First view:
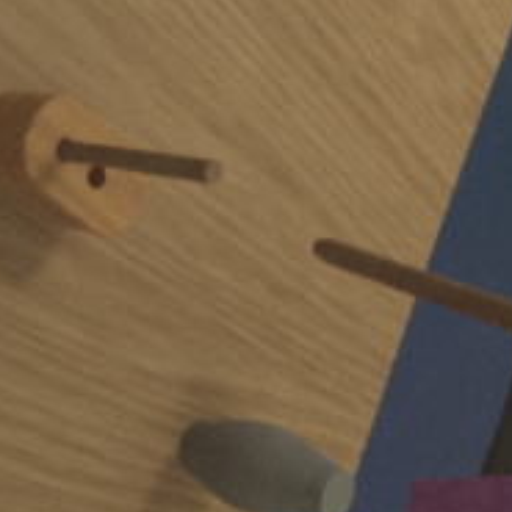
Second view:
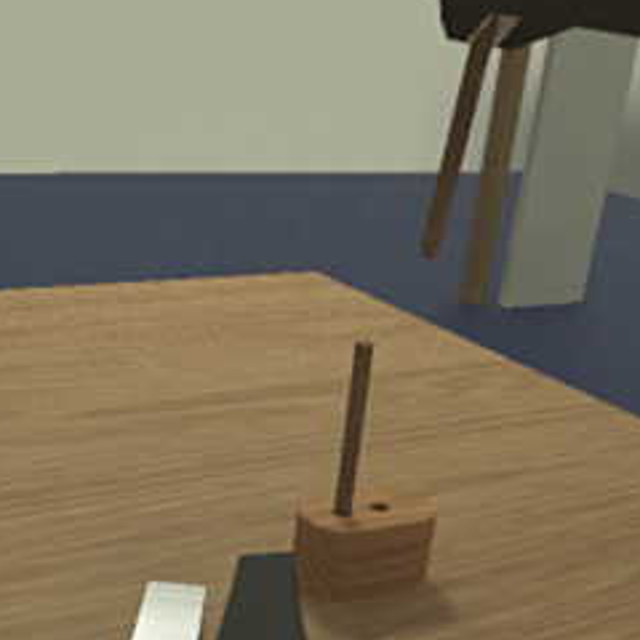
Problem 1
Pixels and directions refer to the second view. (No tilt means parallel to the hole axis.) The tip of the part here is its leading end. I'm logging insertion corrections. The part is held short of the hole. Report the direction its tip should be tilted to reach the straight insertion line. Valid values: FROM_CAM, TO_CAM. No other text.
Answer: TO_CAM

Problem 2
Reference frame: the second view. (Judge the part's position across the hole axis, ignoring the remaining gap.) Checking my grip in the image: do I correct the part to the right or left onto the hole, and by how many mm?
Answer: Left, 2.9 mm

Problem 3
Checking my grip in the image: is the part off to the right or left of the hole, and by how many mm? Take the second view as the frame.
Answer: Right, 2.9 mm

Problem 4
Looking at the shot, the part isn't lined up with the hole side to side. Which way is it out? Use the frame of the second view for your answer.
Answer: Right

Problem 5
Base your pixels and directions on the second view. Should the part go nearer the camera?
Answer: No

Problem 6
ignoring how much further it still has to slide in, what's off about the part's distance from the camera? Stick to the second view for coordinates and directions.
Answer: it's too close

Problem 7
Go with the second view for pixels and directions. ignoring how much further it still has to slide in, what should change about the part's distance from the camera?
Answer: make it farther

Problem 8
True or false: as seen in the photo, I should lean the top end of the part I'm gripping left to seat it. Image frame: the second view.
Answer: True

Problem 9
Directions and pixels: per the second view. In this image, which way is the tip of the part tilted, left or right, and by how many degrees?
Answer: Left, 5 degrees
